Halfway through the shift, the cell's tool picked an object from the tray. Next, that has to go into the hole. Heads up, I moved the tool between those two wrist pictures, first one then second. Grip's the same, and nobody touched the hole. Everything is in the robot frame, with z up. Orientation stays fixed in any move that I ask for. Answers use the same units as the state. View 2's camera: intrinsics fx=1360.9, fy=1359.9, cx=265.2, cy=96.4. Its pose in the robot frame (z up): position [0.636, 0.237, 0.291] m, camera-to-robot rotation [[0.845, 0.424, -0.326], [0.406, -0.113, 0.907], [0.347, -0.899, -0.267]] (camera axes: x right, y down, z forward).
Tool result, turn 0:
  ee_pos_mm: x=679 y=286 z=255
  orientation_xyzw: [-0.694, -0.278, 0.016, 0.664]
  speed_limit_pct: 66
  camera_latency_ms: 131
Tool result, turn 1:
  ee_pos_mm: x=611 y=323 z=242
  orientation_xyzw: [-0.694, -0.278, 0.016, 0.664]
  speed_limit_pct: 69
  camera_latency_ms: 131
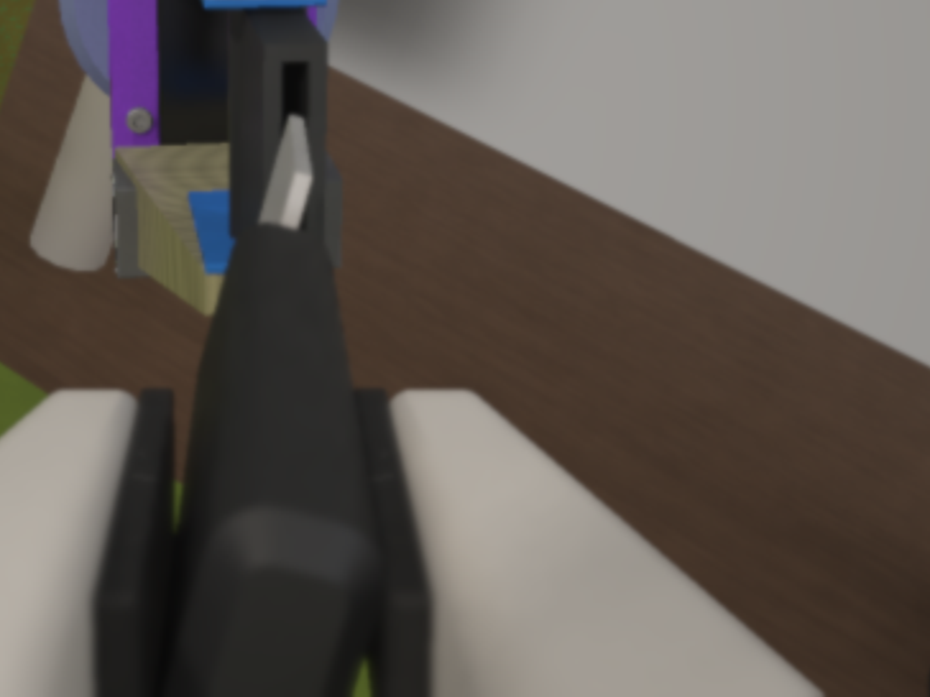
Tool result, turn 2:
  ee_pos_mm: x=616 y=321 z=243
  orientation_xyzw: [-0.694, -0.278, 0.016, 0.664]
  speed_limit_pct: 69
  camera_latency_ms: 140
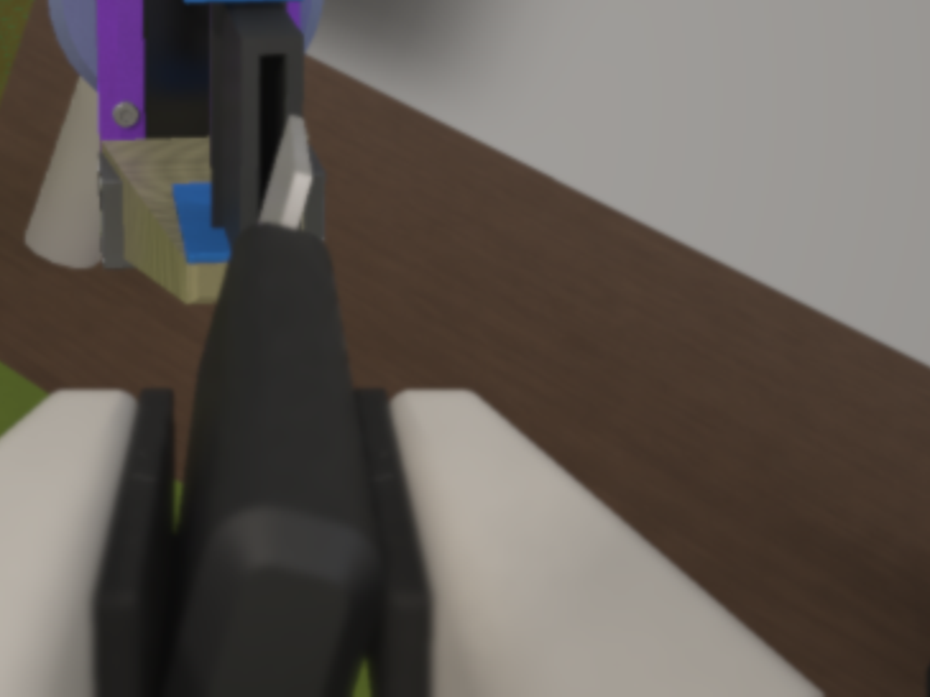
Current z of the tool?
243
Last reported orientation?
[-0.694, -0.278, 0.016, 0.664]
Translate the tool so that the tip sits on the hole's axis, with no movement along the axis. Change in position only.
x=3 y=2 z=2
